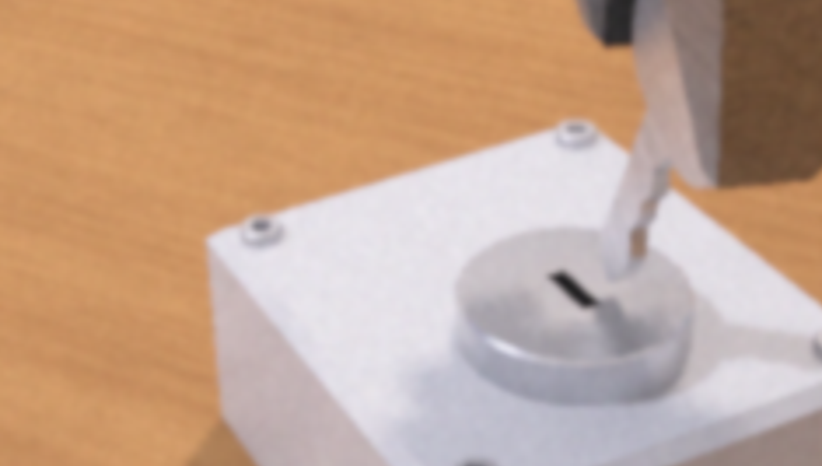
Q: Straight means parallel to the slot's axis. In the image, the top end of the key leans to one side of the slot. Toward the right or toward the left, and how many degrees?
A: Toward the right, 12°
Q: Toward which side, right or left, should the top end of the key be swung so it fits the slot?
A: left
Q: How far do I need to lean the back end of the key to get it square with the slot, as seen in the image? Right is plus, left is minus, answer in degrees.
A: -12°
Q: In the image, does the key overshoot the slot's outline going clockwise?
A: Yes.
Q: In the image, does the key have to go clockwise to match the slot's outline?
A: No.
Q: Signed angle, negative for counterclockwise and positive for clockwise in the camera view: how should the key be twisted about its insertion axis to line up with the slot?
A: -13°
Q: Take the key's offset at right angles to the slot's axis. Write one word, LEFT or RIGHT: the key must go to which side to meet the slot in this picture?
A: LEFT
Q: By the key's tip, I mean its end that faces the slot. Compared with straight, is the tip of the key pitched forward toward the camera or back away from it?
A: The tip is pitched back away from the camera.
